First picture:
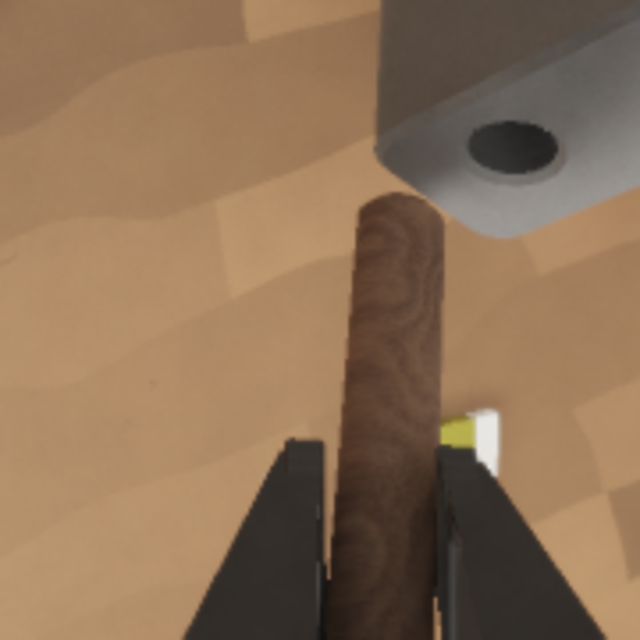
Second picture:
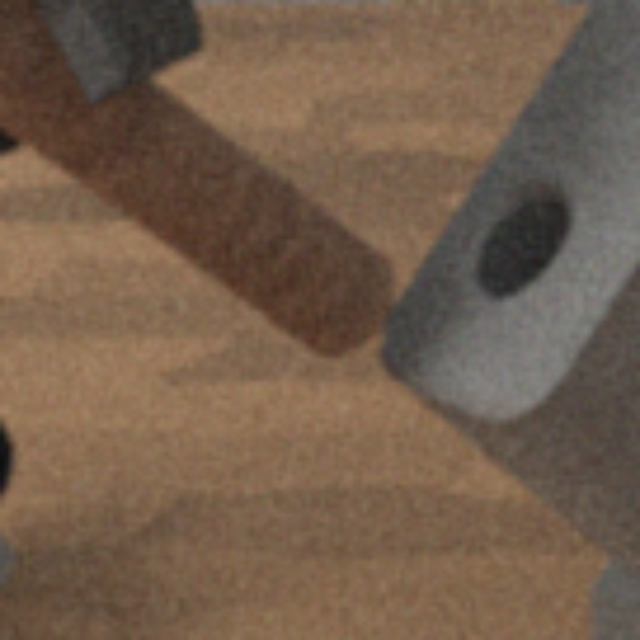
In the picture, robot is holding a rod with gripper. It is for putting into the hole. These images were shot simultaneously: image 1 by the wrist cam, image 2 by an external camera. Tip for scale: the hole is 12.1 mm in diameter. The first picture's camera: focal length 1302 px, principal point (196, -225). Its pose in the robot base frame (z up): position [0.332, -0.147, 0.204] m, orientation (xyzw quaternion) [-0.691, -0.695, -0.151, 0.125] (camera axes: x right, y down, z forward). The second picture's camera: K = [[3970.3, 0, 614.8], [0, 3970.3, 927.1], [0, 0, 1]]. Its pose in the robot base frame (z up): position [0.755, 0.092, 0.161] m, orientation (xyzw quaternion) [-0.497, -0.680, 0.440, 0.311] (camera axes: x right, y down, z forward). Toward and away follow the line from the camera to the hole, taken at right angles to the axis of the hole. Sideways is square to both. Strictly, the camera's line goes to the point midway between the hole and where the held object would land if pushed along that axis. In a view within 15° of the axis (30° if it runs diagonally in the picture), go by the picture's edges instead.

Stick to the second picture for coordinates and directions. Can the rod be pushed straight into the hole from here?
Not yet. Tilt the rod's tail end 3° toward the top of the picture, pivoting on its leading end. Move the rod 15 mm toward the top of the picture and 3 mm toward the viewer. Then slide it straight in.
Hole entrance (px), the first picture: (512, 154)
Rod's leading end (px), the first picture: (401, 209)
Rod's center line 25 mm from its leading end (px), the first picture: (392, 392)
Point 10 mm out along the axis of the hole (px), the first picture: (516, 218)
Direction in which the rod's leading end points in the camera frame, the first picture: [0.16, -0.65, 0.74]
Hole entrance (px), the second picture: (516, 240)
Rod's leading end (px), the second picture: (361, 313)
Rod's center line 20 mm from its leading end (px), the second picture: (223, 211)
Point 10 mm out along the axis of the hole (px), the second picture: (452, 184)
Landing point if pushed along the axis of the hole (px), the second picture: (402, 347)
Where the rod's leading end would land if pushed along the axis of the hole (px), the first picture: (402, 170)

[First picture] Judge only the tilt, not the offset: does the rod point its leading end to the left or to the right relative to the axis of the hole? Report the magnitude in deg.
Right, 1°

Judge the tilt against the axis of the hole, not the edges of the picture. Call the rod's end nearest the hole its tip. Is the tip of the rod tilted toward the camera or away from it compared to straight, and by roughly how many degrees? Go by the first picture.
Toward the camera, 3°
